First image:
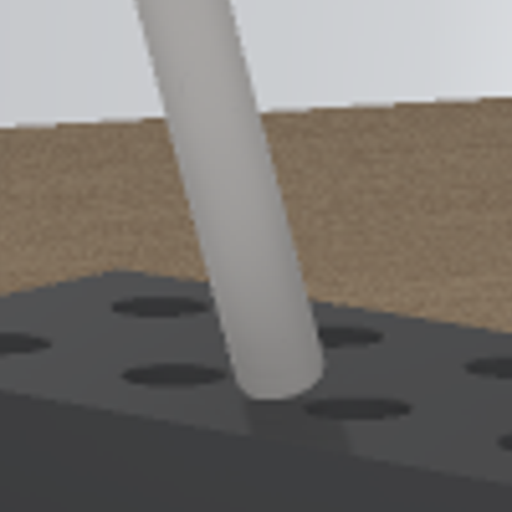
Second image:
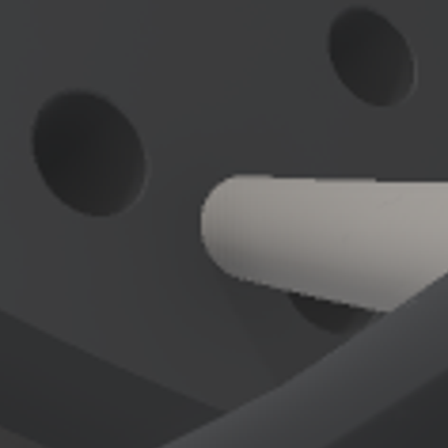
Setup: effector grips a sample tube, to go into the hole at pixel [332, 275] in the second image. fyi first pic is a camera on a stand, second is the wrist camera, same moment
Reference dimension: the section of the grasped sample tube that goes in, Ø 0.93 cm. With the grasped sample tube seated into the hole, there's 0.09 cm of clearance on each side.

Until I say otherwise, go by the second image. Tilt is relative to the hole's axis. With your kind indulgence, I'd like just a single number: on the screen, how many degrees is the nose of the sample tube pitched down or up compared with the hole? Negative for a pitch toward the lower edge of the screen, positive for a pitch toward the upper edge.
+13.0°
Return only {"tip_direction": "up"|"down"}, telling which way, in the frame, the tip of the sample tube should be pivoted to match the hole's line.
{"tip_direction": "down"}
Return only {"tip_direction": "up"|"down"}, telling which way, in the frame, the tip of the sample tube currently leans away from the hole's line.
{"tip_direction": "up"}
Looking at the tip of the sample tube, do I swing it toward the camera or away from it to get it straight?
Toward
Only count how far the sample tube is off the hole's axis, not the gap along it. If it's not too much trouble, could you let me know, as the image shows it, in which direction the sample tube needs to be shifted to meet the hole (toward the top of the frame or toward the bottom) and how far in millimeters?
Toward the bottom of the frame, 7.5 mm
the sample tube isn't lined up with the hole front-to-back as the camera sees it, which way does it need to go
back, away from the camera
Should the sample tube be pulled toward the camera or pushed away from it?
pushed
